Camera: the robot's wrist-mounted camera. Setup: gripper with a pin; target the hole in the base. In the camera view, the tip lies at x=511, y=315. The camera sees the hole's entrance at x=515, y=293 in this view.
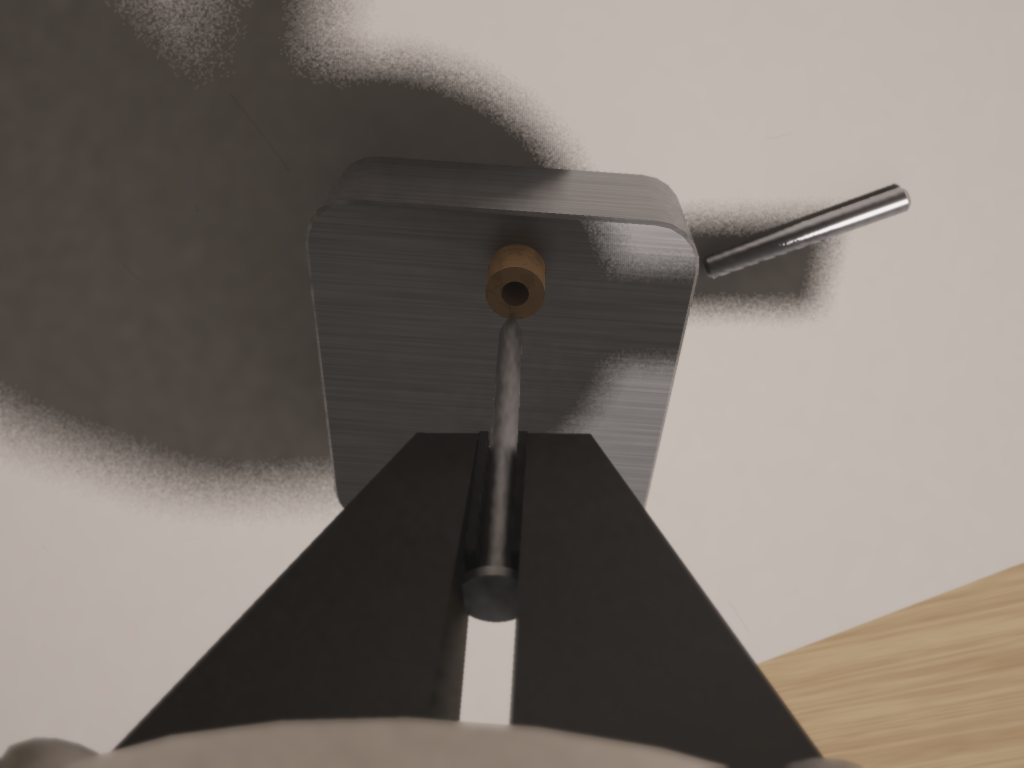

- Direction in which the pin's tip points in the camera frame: [0.03, -0.60, 0.80]
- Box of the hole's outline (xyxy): [501, 281, 528, 305]
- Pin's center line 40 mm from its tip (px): x=499, y=522

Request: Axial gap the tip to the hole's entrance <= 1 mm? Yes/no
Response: Yes

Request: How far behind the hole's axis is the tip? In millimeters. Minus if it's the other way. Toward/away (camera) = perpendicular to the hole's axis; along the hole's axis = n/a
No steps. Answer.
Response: 3.5

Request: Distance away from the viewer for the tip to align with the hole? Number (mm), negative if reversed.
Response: -3.5

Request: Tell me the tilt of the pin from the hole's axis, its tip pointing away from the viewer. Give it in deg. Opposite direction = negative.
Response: -1.4
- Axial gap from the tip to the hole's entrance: 0.2 mm
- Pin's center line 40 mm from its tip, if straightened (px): x=493, y=514

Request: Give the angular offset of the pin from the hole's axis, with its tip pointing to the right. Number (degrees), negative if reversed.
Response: -0.9
